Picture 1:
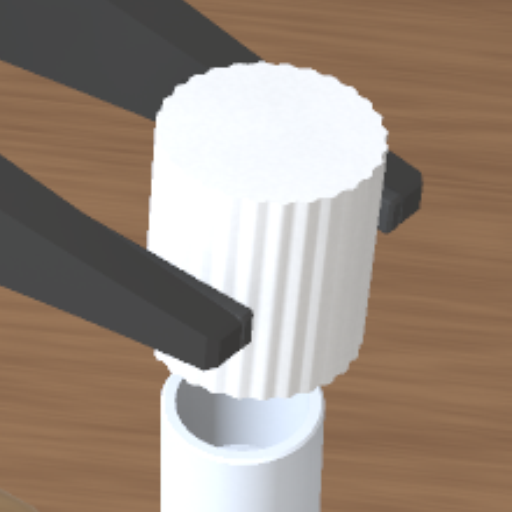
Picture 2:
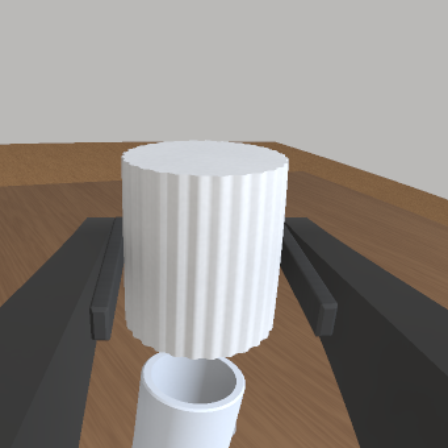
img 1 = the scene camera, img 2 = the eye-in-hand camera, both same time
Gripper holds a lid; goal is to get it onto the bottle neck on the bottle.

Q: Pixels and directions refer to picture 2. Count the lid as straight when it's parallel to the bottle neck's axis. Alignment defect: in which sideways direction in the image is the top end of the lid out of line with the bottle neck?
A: Left
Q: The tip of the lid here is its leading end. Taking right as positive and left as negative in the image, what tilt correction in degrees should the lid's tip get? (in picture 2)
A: -6°
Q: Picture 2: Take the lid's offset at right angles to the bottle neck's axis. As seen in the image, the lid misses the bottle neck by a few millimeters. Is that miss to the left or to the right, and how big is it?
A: To the left, 0.9 mm
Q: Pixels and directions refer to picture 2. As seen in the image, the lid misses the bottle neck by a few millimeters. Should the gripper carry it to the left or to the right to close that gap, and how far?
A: To the right, 0.9 mm
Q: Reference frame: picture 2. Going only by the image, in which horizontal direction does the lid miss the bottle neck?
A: Leftward
